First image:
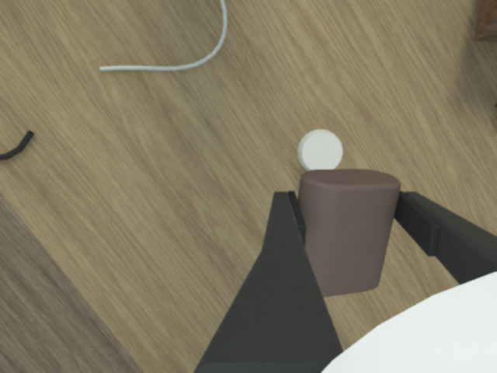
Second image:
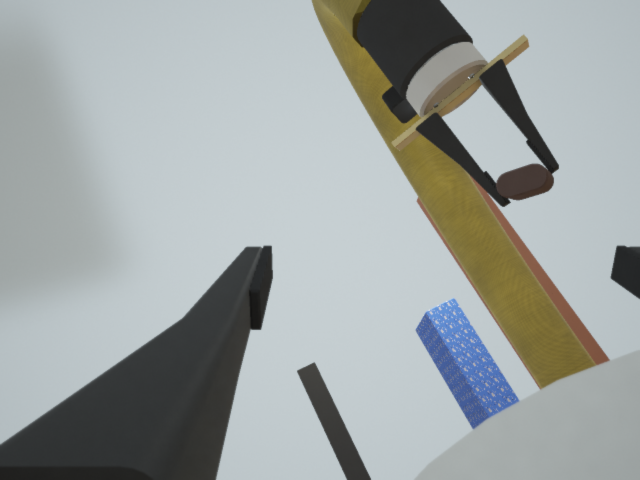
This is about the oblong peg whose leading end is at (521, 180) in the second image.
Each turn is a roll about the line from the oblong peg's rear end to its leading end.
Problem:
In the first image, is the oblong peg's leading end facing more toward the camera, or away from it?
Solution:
Away

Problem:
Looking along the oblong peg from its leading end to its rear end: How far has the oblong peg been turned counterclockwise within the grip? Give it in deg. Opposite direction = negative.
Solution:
-20

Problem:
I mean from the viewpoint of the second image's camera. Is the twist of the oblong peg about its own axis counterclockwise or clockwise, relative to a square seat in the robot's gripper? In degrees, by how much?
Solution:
Clockwise, 20°

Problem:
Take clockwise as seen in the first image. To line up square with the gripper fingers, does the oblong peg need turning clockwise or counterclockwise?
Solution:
Clockwise

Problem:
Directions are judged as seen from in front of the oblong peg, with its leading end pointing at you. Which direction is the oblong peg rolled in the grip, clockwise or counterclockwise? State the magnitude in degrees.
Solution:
Clockwise, 20°
